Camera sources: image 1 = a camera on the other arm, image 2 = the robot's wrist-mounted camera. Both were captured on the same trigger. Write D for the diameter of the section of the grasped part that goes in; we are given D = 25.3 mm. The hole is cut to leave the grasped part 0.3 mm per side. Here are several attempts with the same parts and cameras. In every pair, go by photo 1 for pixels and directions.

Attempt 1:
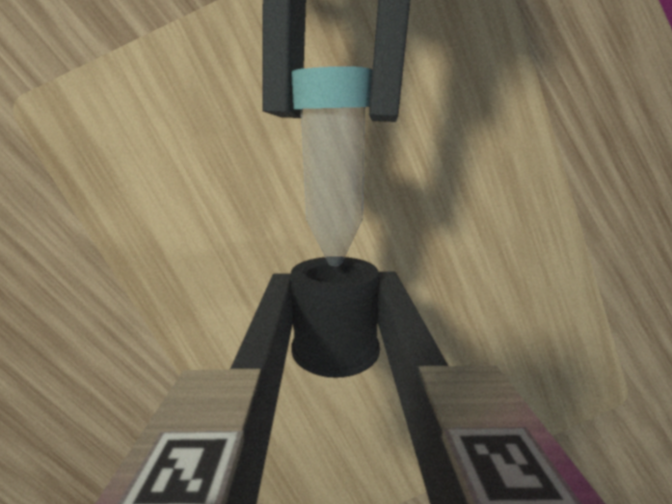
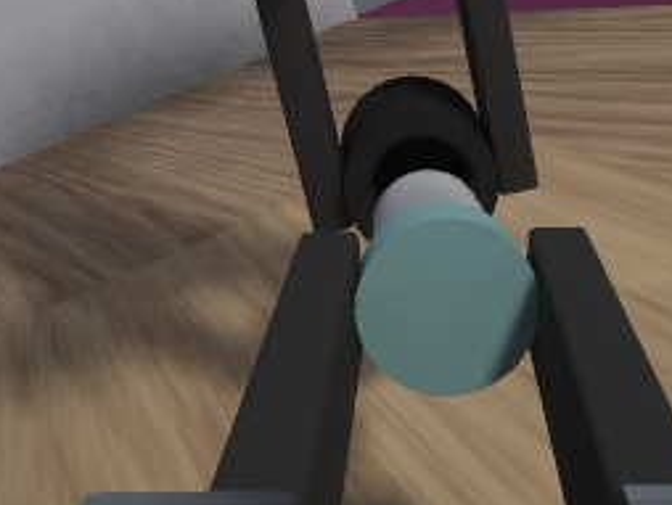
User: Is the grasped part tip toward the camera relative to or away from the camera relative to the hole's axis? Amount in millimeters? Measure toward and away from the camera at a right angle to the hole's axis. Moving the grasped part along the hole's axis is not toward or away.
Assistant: 3.3 mm away
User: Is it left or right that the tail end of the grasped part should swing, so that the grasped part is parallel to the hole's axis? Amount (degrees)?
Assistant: 0°

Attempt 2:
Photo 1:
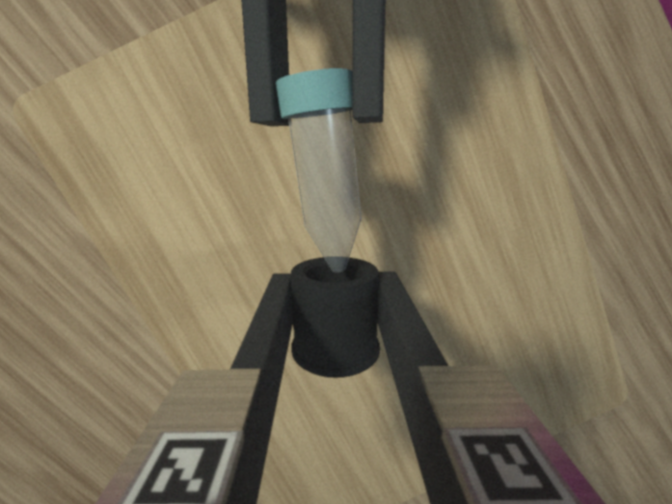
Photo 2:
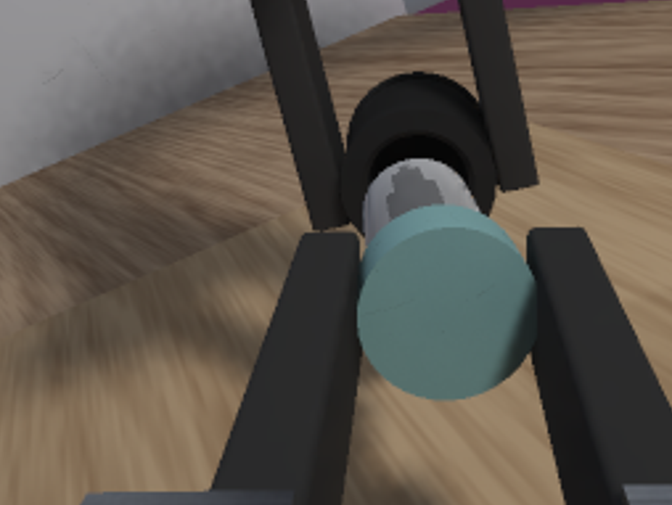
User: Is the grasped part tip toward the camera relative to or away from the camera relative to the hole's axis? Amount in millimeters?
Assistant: 0.4 mm toward
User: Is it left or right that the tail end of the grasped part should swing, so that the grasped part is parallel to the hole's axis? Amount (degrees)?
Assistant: 6° right
